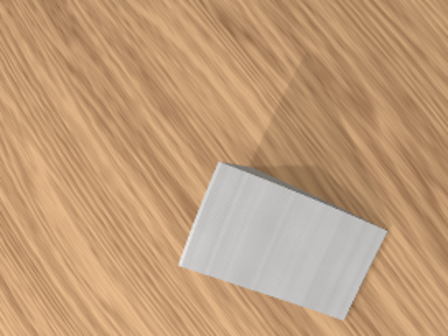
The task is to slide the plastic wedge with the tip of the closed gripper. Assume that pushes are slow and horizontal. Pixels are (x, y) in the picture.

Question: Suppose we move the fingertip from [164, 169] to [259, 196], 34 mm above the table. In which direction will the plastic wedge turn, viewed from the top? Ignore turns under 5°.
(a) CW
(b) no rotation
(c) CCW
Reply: a
